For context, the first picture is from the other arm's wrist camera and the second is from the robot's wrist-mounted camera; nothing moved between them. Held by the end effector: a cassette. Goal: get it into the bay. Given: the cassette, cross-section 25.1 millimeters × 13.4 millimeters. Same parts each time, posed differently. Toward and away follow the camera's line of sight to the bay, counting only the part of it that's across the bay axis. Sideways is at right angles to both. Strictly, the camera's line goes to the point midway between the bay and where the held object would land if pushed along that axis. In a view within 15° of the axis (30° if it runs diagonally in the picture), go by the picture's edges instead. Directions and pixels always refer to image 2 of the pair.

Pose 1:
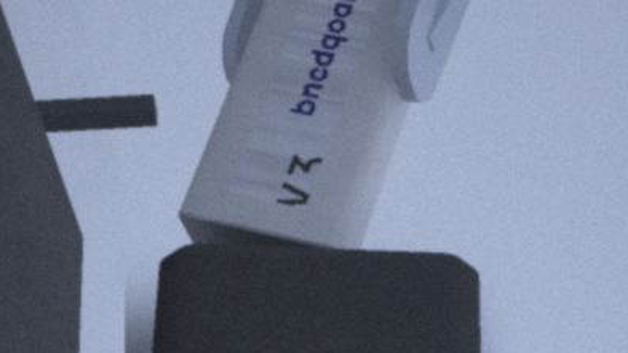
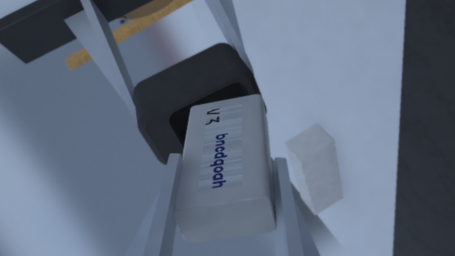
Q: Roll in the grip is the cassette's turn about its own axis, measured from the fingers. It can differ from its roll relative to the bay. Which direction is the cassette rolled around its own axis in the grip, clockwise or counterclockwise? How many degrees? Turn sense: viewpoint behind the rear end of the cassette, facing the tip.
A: counterclockwise, 15 degrees
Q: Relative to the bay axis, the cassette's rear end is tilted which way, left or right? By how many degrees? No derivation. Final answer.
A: left, 16 degrees
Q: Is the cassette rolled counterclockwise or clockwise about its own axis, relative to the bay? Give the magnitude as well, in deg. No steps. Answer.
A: clockwise, 9 degrees
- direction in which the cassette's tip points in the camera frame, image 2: [0.01, -0.66, 0.75]

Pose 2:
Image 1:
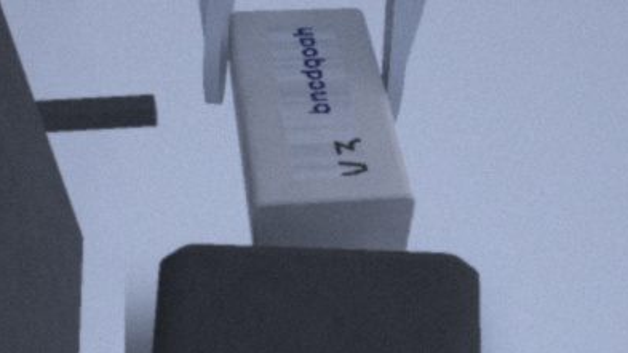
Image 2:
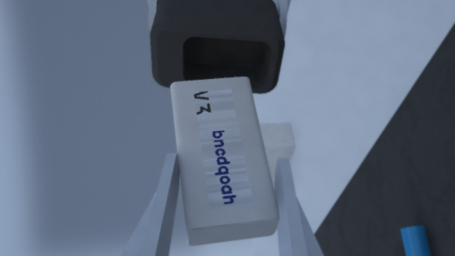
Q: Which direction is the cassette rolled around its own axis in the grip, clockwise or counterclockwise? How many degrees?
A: clockwise, 2 degrees
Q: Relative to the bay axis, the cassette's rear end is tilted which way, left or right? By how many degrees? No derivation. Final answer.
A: right, 8 degrees
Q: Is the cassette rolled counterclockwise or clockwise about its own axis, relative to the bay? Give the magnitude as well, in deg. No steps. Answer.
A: counterclockwise, 3 degrees
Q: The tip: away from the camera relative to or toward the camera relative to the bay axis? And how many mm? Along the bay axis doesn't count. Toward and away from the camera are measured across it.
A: away, 4.6 mm
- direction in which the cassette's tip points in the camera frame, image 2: [-0.16, -0.88, 0.45]

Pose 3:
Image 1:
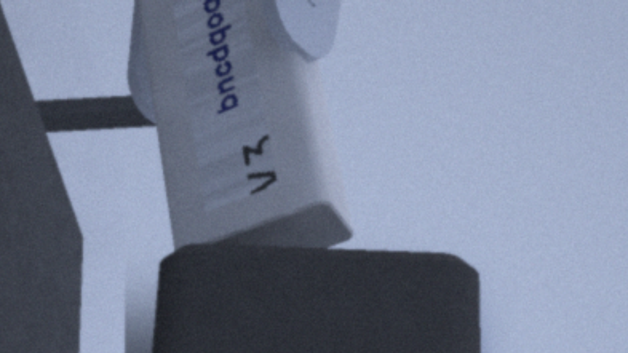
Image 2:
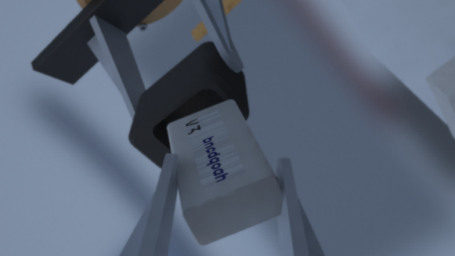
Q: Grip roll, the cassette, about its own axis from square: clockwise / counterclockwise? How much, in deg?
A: counterclockwise, 20 degrees
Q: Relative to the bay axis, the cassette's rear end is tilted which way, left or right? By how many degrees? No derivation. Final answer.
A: right, 10 degrees
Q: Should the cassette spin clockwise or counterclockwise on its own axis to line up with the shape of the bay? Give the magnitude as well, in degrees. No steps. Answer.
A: counterclockwise, 22 degrees
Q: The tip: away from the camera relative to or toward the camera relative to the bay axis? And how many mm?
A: toward, 2.7 mm
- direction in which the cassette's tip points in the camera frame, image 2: [-0.22, -0.53, 0.82]
